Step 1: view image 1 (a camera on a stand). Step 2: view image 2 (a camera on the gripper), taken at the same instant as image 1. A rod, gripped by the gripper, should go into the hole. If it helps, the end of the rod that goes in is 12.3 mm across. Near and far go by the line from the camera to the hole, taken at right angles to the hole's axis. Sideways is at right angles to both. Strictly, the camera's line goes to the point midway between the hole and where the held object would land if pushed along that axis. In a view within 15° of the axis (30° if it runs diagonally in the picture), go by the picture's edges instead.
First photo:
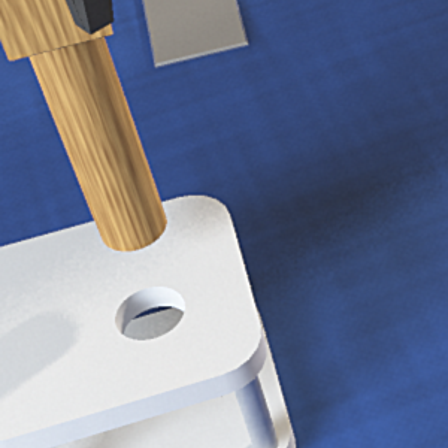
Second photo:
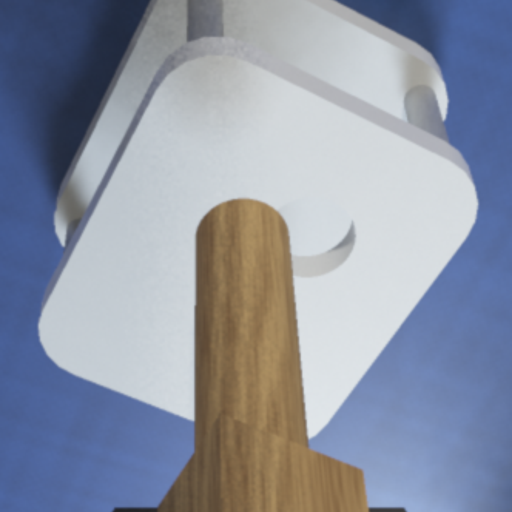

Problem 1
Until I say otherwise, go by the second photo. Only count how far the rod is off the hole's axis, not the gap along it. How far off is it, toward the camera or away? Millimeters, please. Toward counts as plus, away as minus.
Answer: +7.7 mm

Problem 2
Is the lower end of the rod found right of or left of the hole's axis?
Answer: left

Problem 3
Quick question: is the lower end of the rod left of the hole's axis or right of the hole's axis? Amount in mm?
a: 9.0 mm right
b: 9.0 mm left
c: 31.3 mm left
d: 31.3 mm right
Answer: b

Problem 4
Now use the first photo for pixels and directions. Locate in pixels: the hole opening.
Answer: (149, 313)

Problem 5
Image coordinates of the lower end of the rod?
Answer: (133, 227)

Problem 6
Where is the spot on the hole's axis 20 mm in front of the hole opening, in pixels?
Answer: (121, 238)

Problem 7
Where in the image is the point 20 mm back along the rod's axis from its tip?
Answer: (104, 147)

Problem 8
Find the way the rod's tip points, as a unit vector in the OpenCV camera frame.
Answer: [0.09, 0.70, 0.71]

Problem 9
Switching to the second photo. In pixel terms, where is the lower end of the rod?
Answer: (242, 240)

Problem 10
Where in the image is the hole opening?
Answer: (309, 238)

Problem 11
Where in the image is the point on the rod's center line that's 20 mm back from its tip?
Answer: (246, 331)

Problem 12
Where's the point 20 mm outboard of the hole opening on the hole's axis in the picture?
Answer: (318, 323)

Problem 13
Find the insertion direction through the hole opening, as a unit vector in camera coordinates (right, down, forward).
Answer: [0.00, -0.69, 0.72]

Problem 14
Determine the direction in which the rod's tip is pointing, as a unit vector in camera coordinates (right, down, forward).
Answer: [0.00, -0.69, 0.72]

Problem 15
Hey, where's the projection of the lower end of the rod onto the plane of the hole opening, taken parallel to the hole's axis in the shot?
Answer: (240, 196)

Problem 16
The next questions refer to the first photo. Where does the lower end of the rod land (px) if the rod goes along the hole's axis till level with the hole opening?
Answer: (148, 267)
